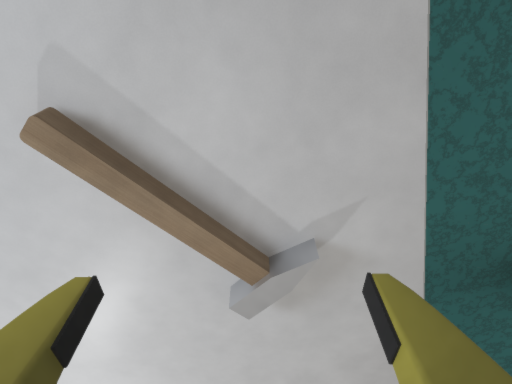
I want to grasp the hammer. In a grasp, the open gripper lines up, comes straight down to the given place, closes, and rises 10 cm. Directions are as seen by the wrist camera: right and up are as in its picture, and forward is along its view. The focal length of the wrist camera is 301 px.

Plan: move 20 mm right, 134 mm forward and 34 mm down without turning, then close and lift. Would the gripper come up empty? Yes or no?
No
